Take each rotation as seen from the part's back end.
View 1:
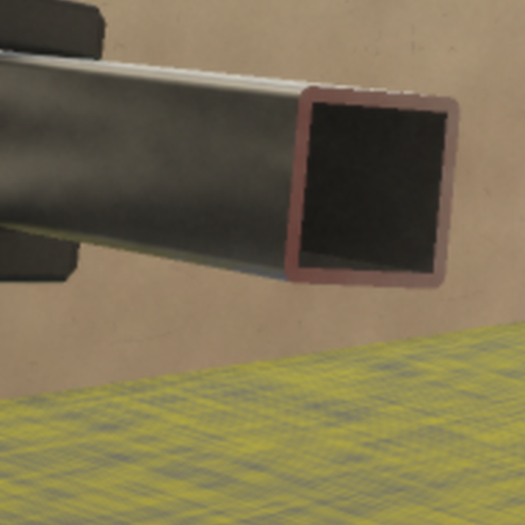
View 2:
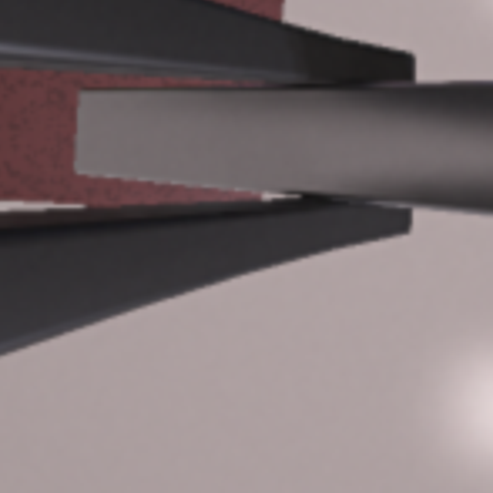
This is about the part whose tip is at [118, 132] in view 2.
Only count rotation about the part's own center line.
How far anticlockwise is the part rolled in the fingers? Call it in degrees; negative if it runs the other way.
-2
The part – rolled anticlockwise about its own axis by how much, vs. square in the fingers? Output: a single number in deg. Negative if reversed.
-2
